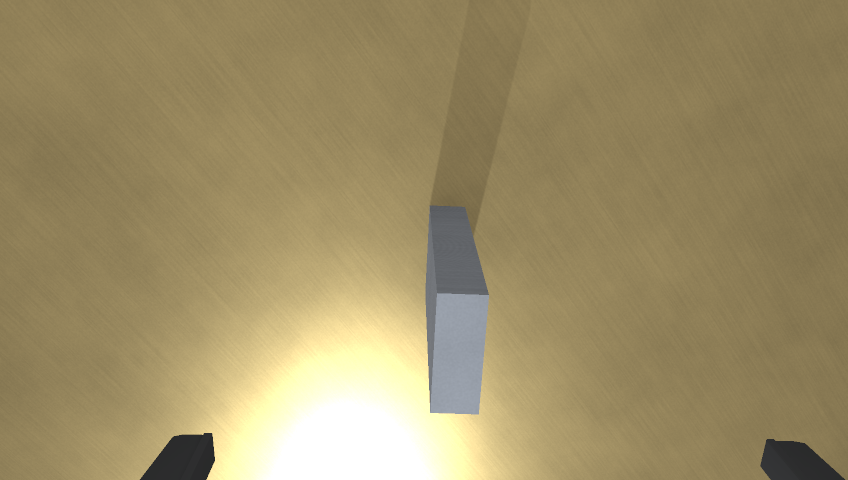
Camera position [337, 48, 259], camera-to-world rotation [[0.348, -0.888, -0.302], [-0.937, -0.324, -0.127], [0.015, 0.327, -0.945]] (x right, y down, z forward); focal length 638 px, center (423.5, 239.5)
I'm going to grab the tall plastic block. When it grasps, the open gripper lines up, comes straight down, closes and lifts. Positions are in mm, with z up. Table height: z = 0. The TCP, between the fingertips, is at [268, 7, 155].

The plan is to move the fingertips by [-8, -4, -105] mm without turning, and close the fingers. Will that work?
Yes
